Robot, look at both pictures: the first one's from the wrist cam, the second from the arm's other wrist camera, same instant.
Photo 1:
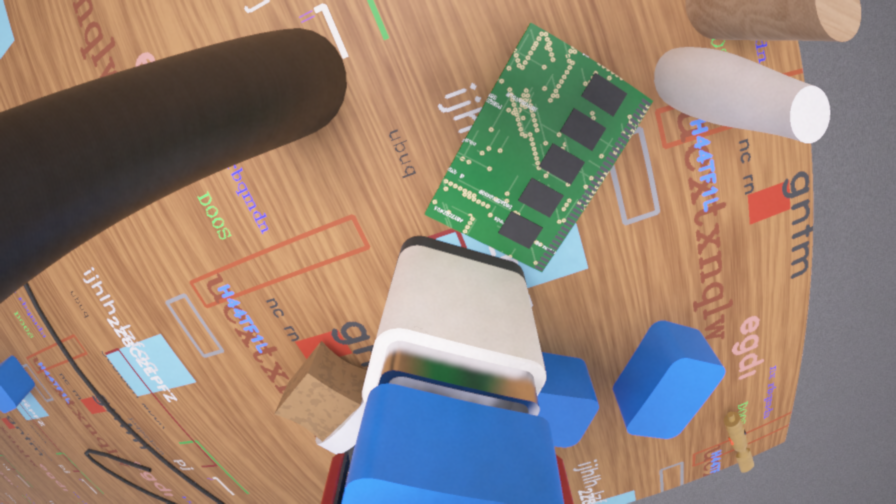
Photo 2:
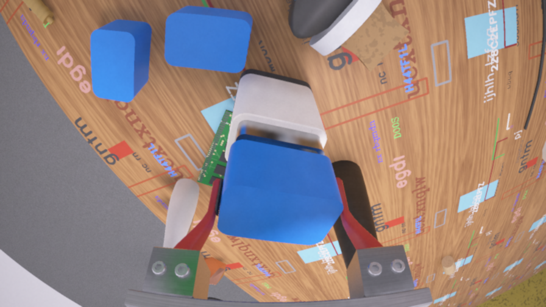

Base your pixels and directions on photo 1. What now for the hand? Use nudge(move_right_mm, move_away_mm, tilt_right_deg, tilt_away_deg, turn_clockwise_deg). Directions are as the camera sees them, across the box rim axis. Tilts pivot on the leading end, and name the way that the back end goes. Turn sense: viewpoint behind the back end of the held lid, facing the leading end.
nudge(-0.1, 0.0, 0, 0, 0)
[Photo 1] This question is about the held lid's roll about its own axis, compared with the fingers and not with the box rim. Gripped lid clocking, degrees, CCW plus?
-16°
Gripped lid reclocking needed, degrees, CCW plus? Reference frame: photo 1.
+16°
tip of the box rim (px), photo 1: [450, 421]
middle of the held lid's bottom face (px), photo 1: [450, 440]
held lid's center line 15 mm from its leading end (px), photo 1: [448, 489]
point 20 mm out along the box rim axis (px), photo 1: [448, 484]
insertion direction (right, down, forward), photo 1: [0.03, -0.44, 0.90]
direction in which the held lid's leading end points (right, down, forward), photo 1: [0.03, -0.44, 0.90]
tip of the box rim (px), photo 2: [275, 163]
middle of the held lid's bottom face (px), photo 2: [276, 173]
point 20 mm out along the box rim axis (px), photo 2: [277, 195]
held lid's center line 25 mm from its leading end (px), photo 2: [278, 216]
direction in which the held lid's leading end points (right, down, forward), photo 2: [-0.03, -0.62, 0.78]
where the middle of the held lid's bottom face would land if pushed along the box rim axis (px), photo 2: [275, 163]
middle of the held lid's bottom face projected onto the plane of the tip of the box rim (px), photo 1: [450, 421]
